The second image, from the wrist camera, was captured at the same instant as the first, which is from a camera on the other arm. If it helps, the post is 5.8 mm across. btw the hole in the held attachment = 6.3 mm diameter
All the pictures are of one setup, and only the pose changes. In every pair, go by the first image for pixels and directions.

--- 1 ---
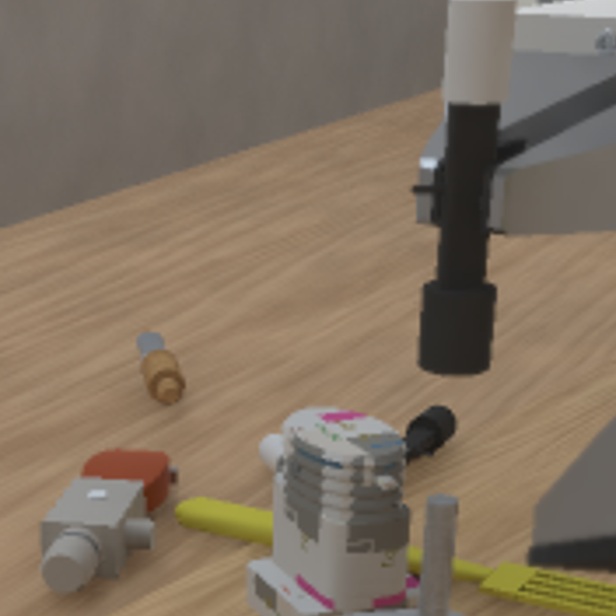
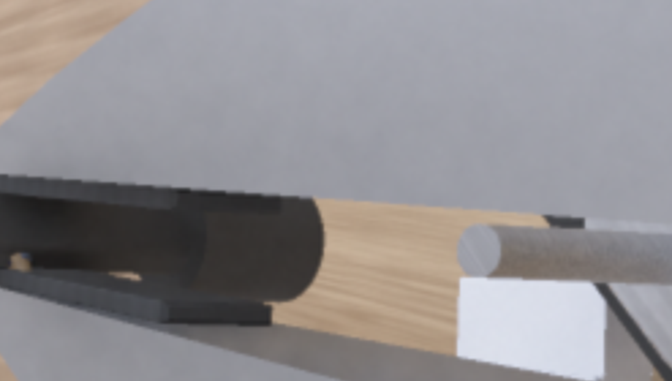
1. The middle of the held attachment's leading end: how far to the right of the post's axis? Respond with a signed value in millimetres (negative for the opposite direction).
0.0
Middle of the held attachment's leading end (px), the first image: (453, 366)

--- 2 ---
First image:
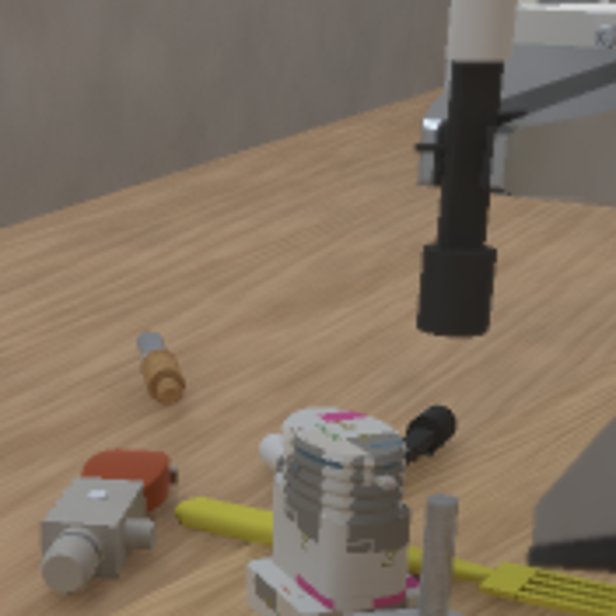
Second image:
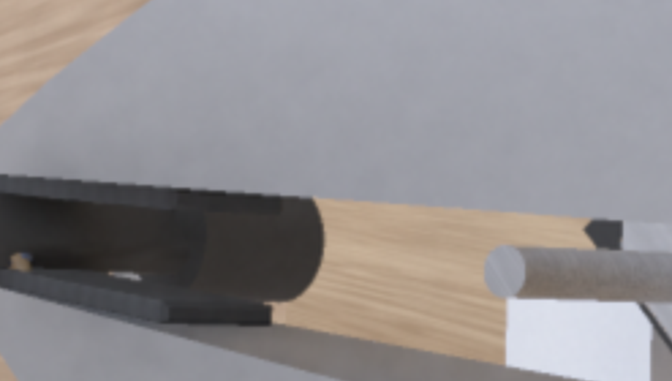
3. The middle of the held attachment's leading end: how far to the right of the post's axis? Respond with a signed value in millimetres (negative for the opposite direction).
-0.7
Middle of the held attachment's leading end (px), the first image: (452, 329)
